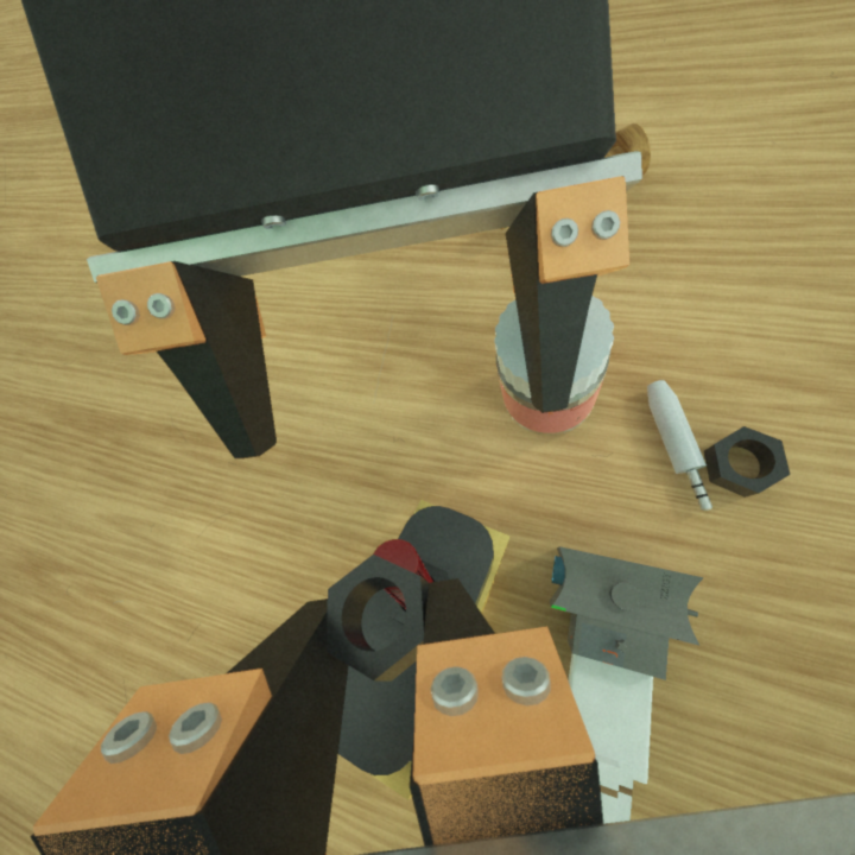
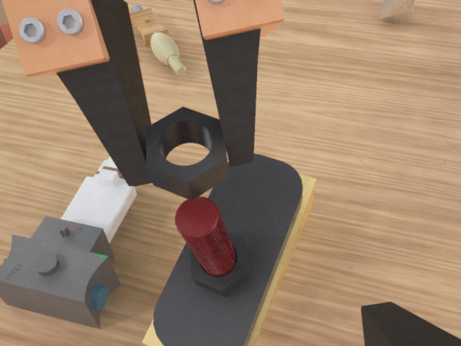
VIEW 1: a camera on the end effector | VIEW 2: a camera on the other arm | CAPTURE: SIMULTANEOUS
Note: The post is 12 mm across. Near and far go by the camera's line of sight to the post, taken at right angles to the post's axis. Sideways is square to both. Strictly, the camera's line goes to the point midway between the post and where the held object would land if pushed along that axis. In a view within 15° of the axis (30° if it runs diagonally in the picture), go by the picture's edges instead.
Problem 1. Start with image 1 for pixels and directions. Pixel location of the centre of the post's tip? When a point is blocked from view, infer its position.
[393, 562]
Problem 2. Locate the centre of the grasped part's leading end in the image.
[390, 619]
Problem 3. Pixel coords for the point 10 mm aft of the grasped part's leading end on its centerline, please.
[373, 612]
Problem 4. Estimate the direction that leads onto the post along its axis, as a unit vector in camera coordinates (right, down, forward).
[0.13, 0.52, 0.84]
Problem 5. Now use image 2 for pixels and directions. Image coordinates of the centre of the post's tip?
[196, 215]
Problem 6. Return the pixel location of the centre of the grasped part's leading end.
[189, 163]
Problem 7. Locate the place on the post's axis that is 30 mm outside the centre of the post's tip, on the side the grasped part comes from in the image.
[166, 158]
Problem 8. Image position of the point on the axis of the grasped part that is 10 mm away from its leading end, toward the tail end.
[185, 143]
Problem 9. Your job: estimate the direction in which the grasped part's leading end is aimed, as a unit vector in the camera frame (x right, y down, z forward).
[0.01, 0.49, 0.87]
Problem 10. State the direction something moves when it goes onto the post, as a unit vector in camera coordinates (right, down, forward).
[0.13, 0.47, 0.87]
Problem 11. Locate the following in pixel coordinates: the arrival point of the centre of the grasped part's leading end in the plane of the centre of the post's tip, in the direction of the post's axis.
[193, 172]
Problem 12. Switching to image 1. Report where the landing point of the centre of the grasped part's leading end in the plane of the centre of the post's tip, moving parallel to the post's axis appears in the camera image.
[395, 622]
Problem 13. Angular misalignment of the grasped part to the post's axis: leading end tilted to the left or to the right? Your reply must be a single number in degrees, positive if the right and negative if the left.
7
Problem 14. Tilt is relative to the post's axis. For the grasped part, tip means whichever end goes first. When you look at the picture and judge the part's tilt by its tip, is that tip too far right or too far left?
The tip is too far right.
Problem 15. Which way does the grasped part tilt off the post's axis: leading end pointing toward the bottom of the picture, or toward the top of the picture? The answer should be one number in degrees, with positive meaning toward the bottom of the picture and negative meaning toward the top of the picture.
-1
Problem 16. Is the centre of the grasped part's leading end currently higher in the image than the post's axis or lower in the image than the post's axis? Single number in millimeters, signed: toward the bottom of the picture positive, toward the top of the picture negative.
12.9
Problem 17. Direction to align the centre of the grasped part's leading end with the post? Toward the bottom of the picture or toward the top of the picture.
up
